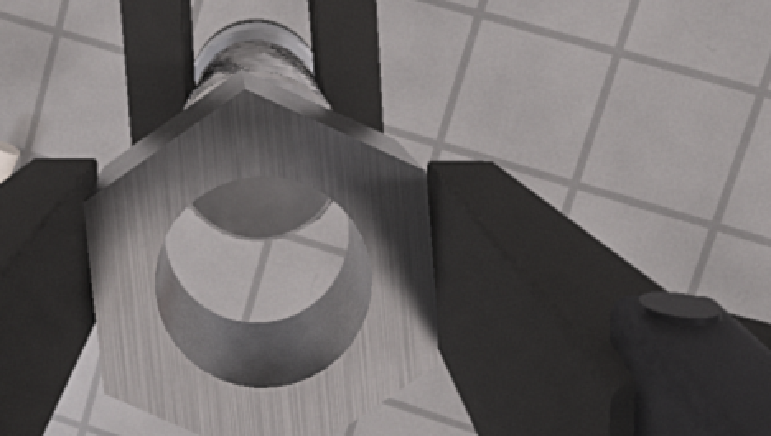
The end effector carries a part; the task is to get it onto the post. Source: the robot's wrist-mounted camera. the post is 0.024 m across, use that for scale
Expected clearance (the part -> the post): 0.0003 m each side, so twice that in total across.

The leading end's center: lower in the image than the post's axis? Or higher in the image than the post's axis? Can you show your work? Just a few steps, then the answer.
Leading end at [256, 233], post at [258, 158]
Gap along the axis ≈ 0.8 mm
Pushed straight on, it lands at [256, 232]
Its miss has a component of 74.0 px toward the bottom of the picture
Scale that way ≈ 7.35 px/mm
Offset = 74.0 / 7.35 = 10.1 mm
Answer: lower
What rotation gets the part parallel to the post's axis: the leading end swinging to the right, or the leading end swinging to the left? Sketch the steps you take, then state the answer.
Leading end at [256, 233]
20 mm back along its center line: [263, 282]
If it were straight, that would be at [257, 282]
The difference has a component of 5.6 px to the right
At about 8.85 px/mm, that's 5.6 / 8.85 = 0.6 mm
Its tail end leans asin(0.6 / 20) = 2° that way, so its leading end points to the left
Answer: right
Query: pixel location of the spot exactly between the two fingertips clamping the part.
[261, 240]
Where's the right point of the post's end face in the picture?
[339, 158]
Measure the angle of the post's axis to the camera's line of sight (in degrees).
11°
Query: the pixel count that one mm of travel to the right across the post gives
7.5
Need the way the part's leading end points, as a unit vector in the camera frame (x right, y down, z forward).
[0.00, -0.09, 1.00]
